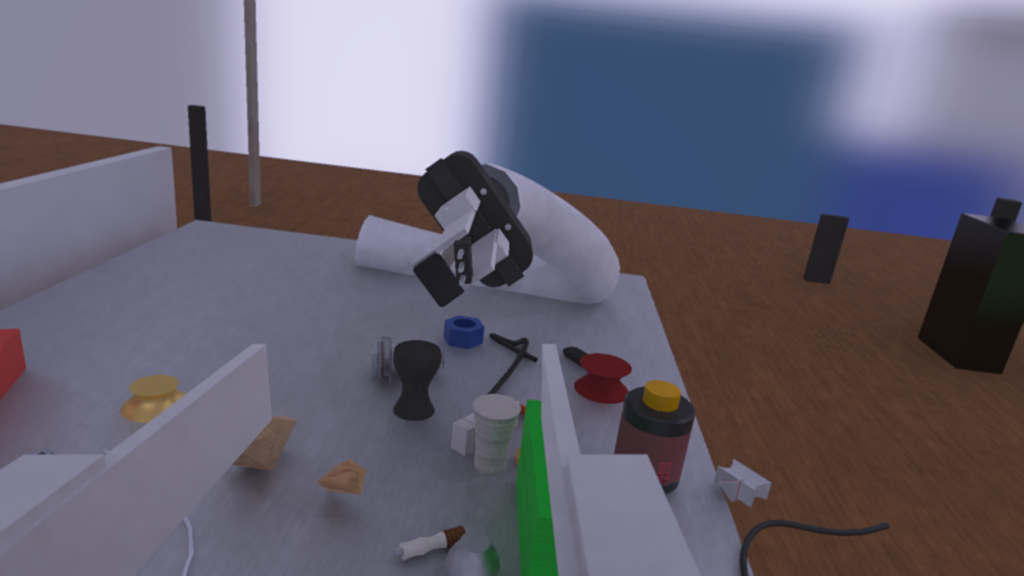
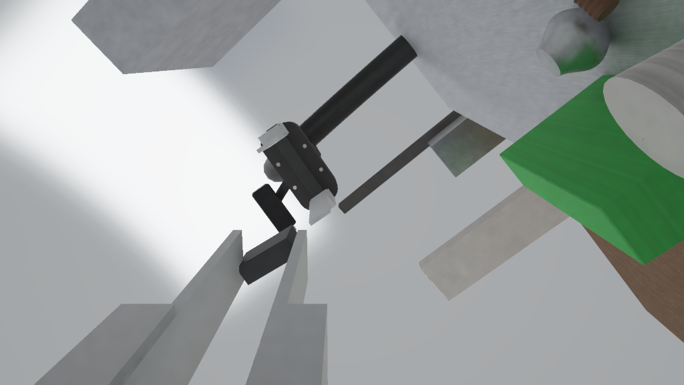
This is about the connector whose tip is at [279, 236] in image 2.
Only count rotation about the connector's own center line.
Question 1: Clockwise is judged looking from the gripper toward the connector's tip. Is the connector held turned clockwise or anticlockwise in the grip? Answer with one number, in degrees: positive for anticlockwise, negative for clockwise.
+32
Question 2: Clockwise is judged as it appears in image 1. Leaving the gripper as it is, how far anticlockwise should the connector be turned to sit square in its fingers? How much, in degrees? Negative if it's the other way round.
+32
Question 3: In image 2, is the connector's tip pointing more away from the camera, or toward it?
away
